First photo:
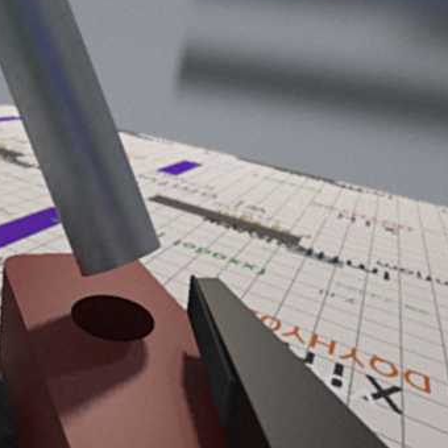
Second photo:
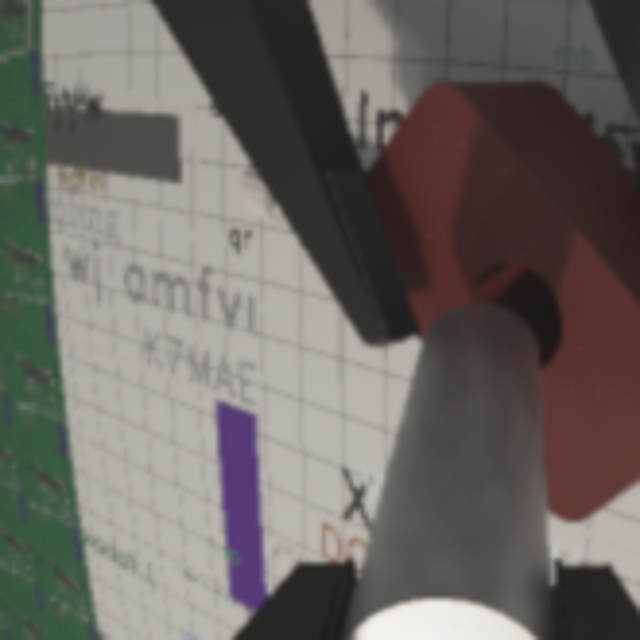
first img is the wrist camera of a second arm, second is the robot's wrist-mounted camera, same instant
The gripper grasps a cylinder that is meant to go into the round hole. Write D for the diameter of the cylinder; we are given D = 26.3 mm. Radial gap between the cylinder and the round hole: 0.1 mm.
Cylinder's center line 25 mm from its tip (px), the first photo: [92, 184]
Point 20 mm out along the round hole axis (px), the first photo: [123, 258]
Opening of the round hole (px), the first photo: [112, 316]
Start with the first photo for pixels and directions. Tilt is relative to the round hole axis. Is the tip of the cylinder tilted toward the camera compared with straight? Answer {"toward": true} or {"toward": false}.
{"toward": true}
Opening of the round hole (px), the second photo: [513, 319]
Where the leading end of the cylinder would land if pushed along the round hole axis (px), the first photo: [113, 306]
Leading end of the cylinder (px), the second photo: [479, 361]
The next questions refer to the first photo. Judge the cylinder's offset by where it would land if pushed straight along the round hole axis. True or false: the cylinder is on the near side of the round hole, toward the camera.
False
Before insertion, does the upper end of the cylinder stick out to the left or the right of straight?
left
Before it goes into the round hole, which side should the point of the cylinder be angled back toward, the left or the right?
It should be angled back toward the left.
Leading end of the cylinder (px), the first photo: [121, 260]
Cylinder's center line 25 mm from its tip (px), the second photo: [474, 404]
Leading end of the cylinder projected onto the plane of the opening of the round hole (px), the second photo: [522, 344]
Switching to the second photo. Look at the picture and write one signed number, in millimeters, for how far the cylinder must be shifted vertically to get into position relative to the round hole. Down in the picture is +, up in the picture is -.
-6 mm
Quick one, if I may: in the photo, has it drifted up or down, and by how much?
Down, 6 mm
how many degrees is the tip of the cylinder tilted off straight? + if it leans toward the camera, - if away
-30.8°
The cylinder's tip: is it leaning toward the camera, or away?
away
